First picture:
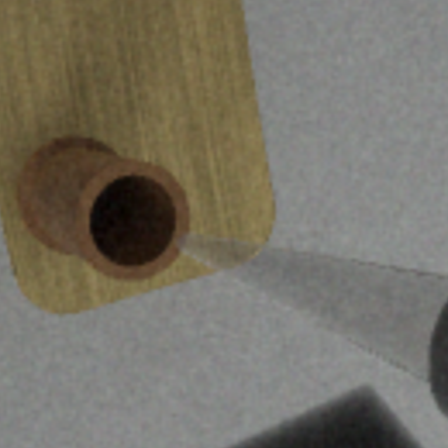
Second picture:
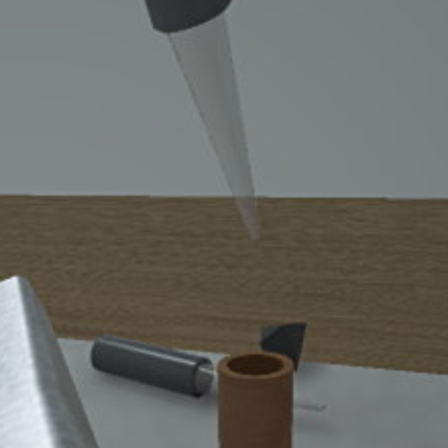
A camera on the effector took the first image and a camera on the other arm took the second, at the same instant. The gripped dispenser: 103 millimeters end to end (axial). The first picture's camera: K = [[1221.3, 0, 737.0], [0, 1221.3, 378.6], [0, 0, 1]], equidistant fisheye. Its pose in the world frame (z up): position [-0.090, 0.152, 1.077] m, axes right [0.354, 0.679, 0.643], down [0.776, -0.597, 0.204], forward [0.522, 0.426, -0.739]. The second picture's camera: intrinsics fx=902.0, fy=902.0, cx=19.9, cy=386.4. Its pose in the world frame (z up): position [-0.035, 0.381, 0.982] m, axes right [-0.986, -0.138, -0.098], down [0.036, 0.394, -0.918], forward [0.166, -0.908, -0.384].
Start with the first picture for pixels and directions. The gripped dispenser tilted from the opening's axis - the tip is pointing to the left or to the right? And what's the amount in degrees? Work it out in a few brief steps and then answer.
Tip at (185, 241)
30 mm back along its center line: (340, 295)
If it were straight, that would be at (258, 273)
The difference has a component of 85.5 px to the right
At about 9.07 px/mm, that's 85.5 / 9.07 = 9.4 mm
Its rear end leans asin(9.4 / 30) = 18° that way, so its tip points to the left
Answer: 18 degrees left
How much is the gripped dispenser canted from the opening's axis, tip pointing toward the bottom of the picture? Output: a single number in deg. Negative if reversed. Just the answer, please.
-7
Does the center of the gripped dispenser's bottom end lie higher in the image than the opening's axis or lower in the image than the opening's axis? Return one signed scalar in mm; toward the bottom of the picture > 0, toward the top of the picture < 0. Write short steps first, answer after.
Tip at (185, 241), opening at (133, 221)
Gap along the axis ≈ 31.0 mm
Pushed straight in, it lands at (133, 219)
Its miss has a component of 1.5 px toward the top of the picture
Scale that way ≈ 6.86 px/mm
Offset = 1.5 / 6.86 = 0.2 mm
Answer: -0.2
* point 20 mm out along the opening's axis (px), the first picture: (164, 234)
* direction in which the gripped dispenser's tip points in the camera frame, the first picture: [-0.85, -0.26, 0.47]
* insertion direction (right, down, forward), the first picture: [-0.64, -0.20, 0.74]
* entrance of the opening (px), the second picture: (255, 364)
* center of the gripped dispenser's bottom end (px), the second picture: (256, 237)
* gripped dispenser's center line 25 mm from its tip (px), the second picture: (227, 135)
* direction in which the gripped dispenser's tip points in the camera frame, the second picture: [0.38, 0.77, 0.52]
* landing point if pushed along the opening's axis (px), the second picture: (255, 364)
